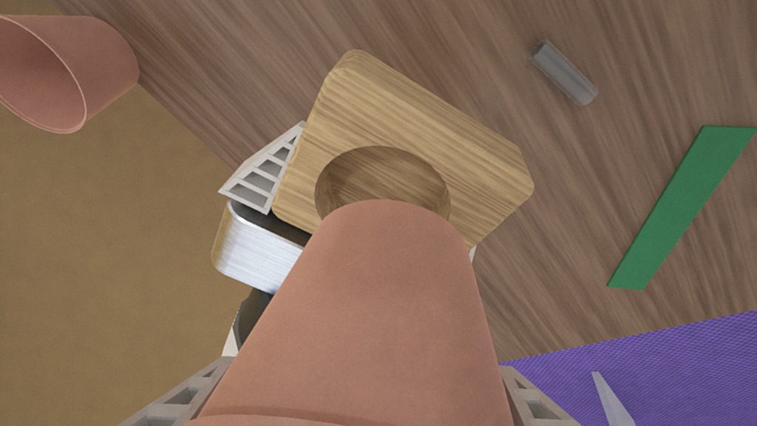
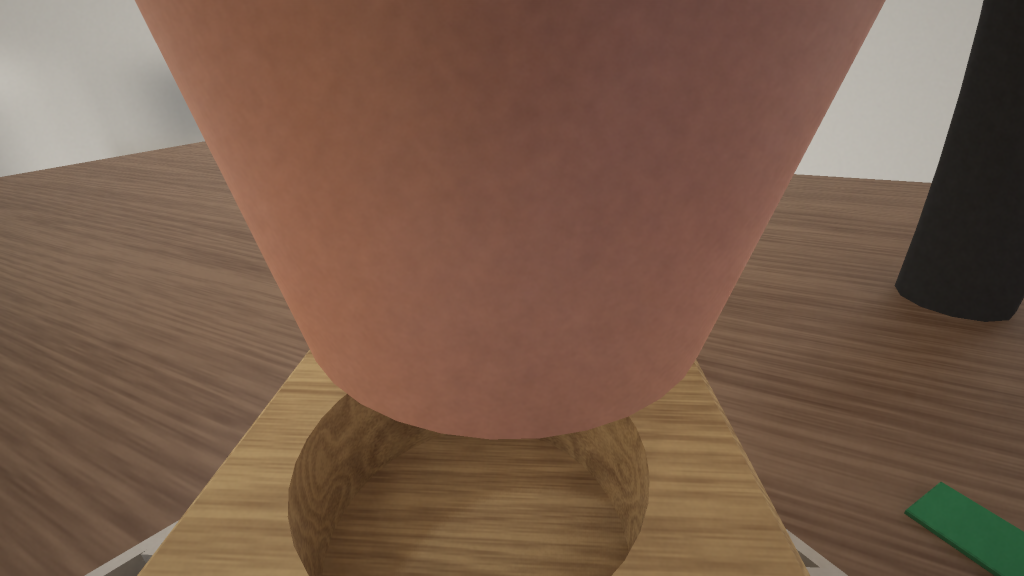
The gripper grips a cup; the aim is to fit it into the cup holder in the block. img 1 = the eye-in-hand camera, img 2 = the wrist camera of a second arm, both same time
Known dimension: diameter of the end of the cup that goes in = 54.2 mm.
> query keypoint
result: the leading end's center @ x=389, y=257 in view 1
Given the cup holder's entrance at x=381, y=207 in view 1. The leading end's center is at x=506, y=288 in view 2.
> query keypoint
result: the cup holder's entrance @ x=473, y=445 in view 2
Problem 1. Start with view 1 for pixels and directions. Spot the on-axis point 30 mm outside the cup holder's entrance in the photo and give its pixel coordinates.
x=370, y=260

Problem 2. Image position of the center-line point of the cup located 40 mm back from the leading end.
x=370, y=375

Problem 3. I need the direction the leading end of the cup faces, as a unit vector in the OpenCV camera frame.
[0.15, -0.67, 0.73]

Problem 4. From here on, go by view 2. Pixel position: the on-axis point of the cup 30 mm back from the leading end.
x=509, y=59

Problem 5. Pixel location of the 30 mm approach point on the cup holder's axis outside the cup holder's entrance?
x=465, y=287

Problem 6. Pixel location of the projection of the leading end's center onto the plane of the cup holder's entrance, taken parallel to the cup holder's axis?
x=507, y=432

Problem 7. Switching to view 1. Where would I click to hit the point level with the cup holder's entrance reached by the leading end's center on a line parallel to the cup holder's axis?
x=396, y=208

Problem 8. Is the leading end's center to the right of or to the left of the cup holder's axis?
right

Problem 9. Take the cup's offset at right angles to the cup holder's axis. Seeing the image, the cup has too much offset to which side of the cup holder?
The right

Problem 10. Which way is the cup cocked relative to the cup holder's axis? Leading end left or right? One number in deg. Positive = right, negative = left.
0

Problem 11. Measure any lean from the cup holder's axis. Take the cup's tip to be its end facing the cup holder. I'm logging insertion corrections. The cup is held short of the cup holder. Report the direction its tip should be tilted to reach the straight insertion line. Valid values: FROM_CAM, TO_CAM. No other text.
FROM_CAM

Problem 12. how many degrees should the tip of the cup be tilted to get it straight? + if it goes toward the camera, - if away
-4°

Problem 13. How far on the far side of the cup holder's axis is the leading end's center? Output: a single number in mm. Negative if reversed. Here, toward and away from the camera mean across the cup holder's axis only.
-0.9

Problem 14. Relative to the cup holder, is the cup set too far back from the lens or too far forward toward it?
Too far forward toward the lens, 0.9 mm.

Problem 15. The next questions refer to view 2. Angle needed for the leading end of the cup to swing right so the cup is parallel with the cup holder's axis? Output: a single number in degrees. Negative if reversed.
1
